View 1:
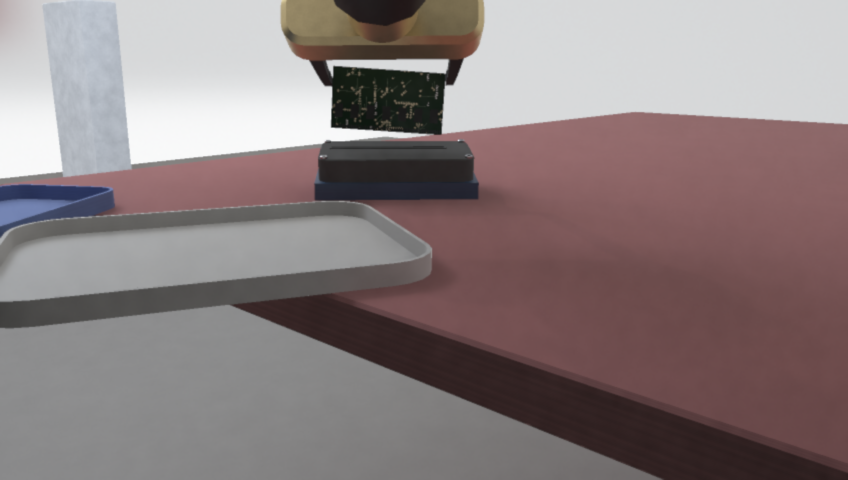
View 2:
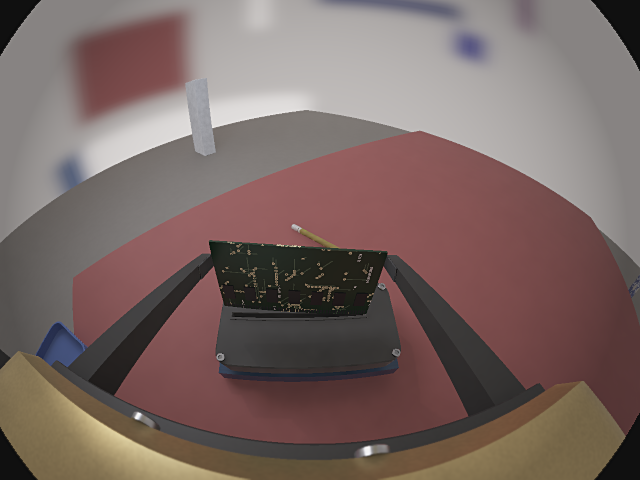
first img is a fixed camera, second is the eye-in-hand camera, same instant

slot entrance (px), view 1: (388, 146)
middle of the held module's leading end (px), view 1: (386, 131)
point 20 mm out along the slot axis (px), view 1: (387, 124)
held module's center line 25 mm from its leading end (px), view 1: (387, 103)
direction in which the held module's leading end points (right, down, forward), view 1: [-0.06, 0.99, 0.14]
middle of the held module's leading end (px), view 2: (295, 311)
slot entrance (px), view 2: (298, 315)
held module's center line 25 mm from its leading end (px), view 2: (295, 285)
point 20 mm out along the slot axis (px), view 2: (297, 303)
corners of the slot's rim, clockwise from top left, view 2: (233, 312), (363, 310), (363, 314), (233, 316)
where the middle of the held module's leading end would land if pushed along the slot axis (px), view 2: (295, 319)
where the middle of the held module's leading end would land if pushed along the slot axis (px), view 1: (386, 147)
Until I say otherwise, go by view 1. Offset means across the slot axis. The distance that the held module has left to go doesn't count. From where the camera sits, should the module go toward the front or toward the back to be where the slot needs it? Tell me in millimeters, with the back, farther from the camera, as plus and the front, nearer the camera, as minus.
+3 mm
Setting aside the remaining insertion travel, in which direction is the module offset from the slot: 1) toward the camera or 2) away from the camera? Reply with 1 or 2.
1
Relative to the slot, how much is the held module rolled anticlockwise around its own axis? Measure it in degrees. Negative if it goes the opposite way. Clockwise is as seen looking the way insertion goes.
-2
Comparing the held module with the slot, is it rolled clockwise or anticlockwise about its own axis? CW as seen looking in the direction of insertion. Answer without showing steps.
clockwise
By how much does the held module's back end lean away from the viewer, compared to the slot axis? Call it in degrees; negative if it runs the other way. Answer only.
13
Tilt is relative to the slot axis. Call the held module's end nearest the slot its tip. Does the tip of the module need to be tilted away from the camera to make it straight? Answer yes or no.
yes
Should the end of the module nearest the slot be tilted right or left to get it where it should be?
right
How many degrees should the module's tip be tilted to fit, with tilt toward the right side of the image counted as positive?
4°
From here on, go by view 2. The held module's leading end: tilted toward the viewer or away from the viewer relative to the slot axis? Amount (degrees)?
13° toward
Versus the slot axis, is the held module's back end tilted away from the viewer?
yes
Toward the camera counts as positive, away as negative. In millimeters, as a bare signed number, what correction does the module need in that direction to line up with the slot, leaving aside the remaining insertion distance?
-3
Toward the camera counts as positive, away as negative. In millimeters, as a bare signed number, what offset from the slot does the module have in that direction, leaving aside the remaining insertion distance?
3
